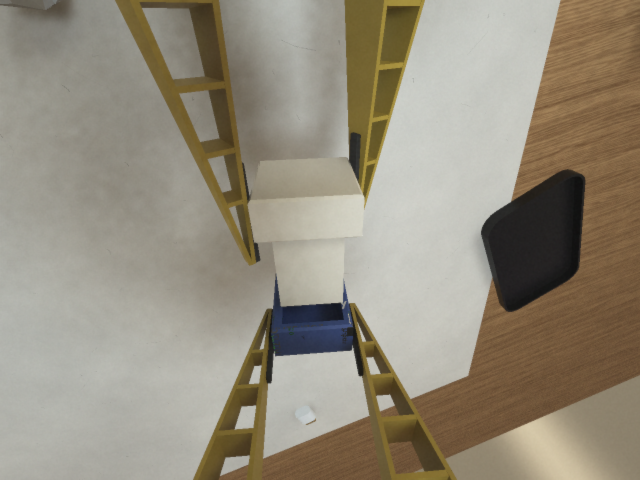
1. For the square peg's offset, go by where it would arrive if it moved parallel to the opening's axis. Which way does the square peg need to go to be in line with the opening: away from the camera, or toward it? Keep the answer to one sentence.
It needs to go toward the camera.

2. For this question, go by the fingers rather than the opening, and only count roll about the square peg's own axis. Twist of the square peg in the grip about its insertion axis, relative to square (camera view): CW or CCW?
CW

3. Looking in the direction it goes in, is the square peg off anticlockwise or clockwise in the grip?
clockwise
